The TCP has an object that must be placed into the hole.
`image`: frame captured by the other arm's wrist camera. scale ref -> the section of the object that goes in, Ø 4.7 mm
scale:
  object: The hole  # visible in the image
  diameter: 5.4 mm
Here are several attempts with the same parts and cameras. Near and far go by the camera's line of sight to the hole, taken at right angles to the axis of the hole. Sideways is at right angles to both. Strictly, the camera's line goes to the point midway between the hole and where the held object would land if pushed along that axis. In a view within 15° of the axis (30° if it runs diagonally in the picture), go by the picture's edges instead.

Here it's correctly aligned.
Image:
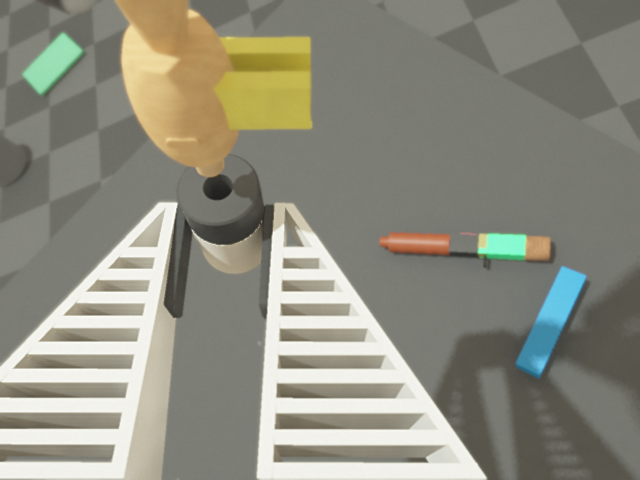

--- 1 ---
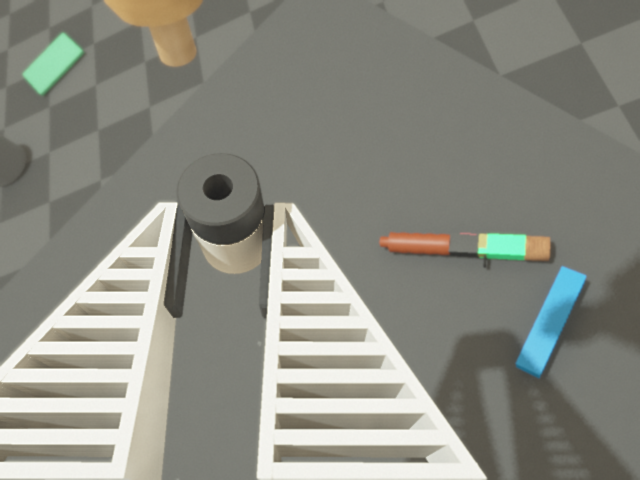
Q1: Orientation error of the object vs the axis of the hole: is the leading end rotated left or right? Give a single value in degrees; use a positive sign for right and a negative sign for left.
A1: 0
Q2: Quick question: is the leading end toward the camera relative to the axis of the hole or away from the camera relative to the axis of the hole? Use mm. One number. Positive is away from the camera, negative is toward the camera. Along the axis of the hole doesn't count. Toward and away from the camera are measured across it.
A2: 3
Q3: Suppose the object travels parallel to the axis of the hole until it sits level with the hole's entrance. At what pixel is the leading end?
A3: (217, 173)
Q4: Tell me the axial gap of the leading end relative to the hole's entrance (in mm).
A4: 29 mm

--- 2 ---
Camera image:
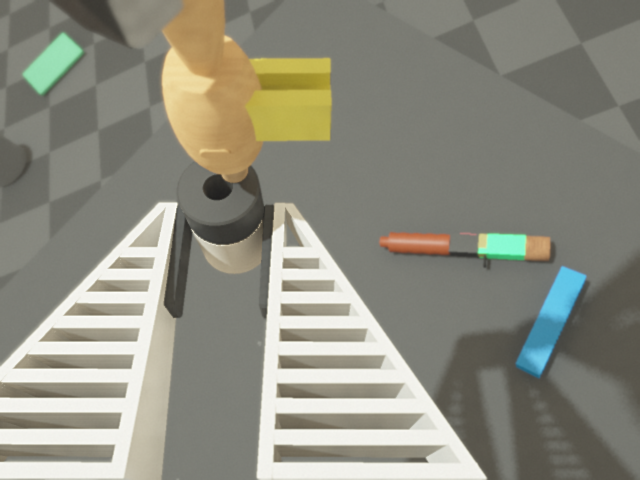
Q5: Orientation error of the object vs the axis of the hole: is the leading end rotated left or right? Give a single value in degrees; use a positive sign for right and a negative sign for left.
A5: 0
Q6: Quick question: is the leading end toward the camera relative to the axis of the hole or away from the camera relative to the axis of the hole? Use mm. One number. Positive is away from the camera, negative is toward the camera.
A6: 2
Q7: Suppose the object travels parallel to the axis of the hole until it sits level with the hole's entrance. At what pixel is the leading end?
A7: (234, 172)
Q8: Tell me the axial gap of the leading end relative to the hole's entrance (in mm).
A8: 0 mm

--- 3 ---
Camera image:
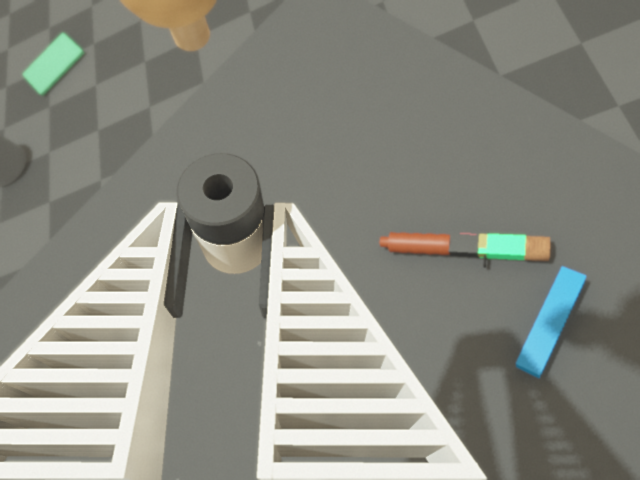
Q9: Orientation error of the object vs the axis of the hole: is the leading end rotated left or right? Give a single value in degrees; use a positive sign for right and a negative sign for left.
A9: 4
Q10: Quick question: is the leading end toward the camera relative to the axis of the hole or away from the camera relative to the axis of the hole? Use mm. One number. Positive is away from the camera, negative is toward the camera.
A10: 5
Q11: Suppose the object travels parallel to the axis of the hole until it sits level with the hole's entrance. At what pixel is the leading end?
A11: (227, 161)
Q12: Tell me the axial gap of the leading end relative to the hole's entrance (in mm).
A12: 30 mm
